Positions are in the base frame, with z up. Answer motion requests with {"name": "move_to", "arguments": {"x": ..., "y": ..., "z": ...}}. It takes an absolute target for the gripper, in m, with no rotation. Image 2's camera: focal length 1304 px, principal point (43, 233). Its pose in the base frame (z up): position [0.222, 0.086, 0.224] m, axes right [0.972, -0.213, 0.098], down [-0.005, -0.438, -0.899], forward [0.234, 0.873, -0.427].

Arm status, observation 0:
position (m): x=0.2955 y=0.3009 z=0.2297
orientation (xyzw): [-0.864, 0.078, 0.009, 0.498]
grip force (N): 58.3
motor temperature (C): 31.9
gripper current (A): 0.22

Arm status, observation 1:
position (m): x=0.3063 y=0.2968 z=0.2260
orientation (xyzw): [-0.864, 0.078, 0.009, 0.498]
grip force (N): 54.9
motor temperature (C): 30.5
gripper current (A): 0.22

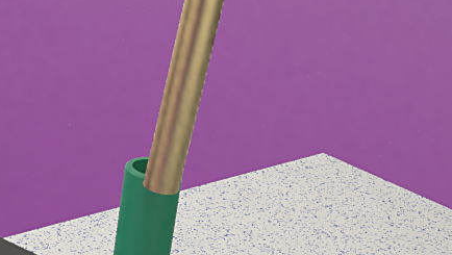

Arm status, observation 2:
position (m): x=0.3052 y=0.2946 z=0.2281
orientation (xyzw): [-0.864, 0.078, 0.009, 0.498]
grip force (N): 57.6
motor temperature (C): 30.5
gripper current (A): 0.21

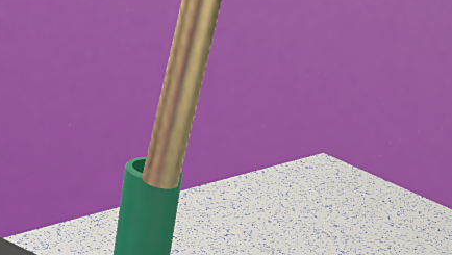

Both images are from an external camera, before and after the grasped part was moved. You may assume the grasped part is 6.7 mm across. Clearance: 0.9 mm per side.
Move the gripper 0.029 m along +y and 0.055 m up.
{"name": "move_to", "arguments": {"x": 0.3052, "y": 0.3236, "z": 0.2831}}
